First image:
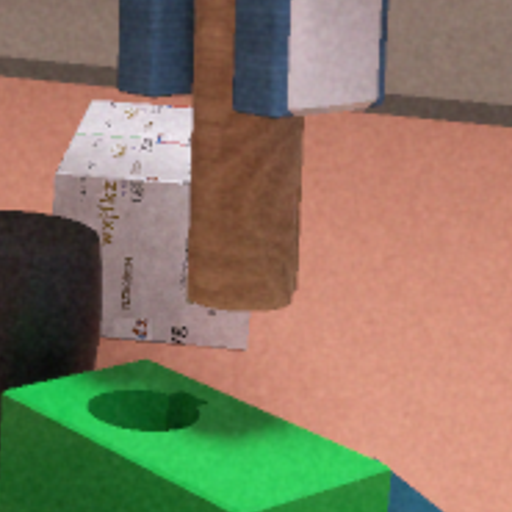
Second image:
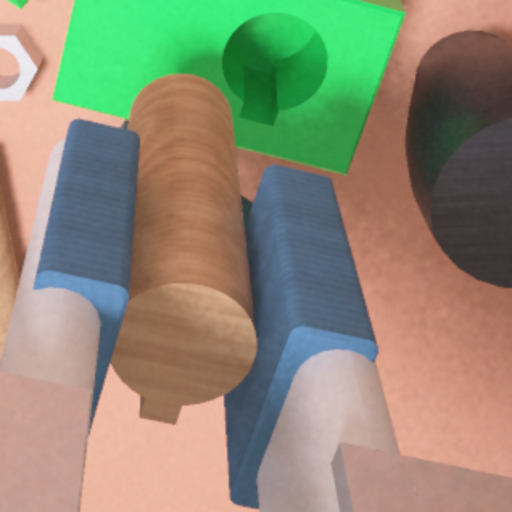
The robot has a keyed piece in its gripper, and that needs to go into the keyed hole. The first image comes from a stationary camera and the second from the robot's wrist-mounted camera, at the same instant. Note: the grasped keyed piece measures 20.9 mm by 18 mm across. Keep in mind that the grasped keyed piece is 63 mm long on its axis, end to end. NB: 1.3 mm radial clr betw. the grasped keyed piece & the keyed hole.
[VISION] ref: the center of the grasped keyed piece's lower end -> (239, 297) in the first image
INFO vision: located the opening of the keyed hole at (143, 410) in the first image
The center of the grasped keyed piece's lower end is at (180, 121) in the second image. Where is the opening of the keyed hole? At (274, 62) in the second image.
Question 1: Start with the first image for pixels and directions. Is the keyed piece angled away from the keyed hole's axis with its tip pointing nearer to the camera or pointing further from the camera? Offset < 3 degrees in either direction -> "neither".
neither
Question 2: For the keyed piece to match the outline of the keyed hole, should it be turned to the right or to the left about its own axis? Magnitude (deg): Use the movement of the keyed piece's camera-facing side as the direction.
0 degrees
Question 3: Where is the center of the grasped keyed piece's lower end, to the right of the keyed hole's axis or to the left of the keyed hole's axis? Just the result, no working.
Right
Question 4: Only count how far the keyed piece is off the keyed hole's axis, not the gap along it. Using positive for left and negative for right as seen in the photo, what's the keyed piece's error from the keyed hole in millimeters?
-15.4 mm
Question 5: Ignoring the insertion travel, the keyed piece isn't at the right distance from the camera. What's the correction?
Move it farther from the camera.
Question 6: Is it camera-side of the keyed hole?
Yes.
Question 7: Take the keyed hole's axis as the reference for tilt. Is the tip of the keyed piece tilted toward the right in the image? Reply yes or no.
yes
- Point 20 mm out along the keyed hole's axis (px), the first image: (150, 304)
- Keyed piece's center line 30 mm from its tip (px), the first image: (245, 126)
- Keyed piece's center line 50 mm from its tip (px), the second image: (181, 284)
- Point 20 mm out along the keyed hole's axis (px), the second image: (277, 103)
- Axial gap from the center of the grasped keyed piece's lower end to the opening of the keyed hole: 24.9 mm
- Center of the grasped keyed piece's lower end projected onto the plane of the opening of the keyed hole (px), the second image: (187, 68)
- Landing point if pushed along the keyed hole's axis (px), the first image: (228, 433)
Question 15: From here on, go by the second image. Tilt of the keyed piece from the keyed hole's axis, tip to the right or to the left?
Left
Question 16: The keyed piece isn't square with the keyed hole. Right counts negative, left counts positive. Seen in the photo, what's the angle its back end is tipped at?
-3°
